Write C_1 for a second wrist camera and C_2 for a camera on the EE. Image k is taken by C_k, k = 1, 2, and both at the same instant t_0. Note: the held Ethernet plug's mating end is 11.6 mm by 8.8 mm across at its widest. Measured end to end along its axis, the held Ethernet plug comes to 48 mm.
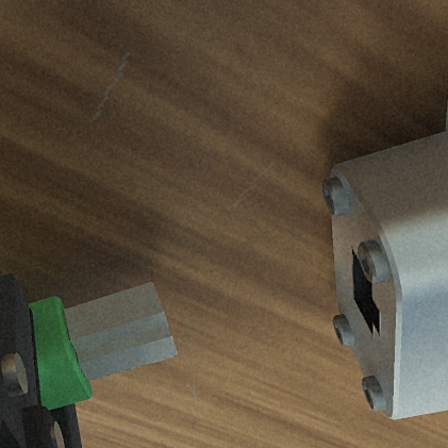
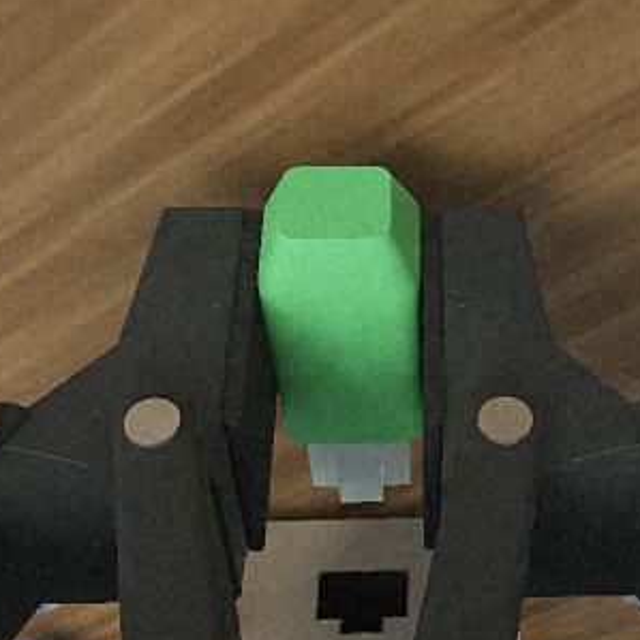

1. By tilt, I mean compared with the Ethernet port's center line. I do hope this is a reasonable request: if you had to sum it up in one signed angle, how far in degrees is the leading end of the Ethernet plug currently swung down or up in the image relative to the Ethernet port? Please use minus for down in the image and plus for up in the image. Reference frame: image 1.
+2.8°
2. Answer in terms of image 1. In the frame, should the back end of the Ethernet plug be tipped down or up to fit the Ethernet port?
up
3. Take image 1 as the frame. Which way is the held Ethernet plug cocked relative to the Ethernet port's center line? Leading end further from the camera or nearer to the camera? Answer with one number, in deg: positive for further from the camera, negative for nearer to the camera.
4.2
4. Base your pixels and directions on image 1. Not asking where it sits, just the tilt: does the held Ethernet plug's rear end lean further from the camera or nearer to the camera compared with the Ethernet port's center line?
nearer
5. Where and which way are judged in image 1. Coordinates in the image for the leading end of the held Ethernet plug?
(165, 318)
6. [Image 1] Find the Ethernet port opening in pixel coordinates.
(362, 291)
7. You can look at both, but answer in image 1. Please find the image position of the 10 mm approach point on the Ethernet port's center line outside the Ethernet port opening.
(289, 309)
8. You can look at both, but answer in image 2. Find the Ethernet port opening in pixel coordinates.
(362, 594)
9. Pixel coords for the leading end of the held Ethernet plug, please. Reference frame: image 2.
(363, 462)
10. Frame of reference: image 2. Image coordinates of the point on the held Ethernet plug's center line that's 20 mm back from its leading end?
(353, 370)
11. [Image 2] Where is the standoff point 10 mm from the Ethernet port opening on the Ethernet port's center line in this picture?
(356, 556)
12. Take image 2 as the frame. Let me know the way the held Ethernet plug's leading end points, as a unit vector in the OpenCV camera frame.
[-0.03, 0.61, 0.79]
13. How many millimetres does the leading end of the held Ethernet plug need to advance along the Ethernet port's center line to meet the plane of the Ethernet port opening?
27.8 mm
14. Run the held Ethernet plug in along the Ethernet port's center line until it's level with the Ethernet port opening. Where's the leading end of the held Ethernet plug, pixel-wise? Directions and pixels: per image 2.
(379, 579)
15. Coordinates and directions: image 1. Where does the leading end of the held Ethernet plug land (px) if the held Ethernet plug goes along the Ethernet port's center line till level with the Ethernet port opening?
(356, 270)
